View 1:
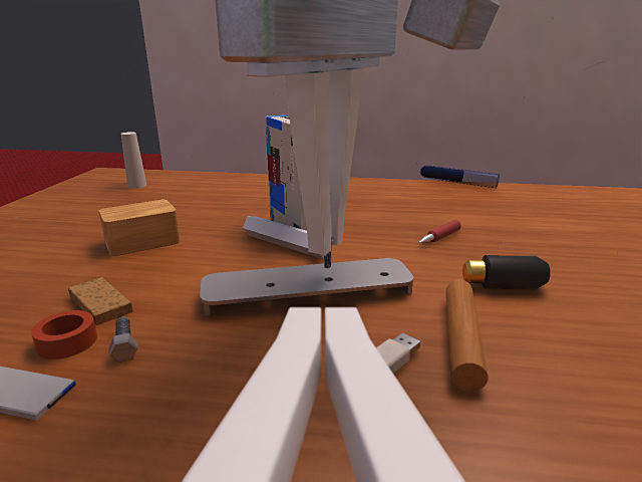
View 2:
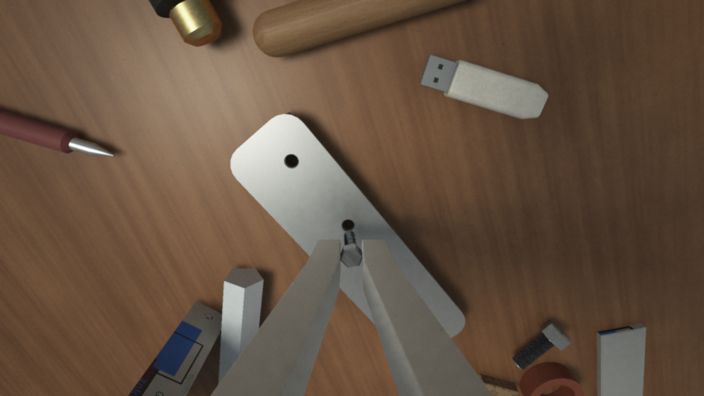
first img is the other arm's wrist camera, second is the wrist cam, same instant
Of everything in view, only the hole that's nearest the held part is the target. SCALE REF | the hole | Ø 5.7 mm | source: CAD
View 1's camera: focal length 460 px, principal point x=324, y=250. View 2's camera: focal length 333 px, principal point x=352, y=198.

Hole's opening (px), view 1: x=328, y=279
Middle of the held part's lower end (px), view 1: x=327, y=266
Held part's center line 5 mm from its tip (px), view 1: x=327, y=259
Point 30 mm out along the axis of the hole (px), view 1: x=328, y=237
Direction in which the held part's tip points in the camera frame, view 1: [0.00, 0.90, 0.45]
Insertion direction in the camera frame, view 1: [0.00, 0.91, 0.40]
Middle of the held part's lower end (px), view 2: x=349, y=235
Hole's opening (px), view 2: x=348, y=225
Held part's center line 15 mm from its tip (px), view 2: x=351, y=251
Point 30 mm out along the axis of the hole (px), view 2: x=347, y=258
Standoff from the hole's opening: 0.0092 m
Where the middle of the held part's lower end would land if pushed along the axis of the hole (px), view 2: x=349, y=226
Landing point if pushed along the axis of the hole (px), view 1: x=327, y=279

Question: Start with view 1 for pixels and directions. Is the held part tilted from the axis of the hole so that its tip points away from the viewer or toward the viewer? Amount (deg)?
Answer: 3 degrees away
